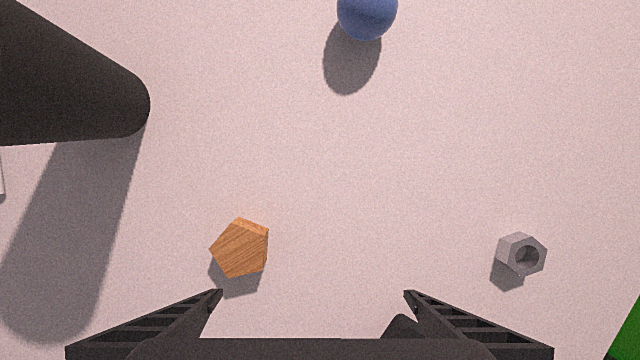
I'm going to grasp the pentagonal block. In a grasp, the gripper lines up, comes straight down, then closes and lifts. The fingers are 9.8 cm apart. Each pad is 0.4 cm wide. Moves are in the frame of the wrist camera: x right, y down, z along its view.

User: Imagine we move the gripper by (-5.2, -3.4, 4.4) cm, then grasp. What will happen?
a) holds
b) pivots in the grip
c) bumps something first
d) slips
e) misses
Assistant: d

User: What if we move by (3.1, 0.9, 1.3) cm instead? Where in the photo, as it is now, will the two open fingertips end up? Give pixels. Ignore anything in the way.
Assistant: (283, 299) and (450, 300)
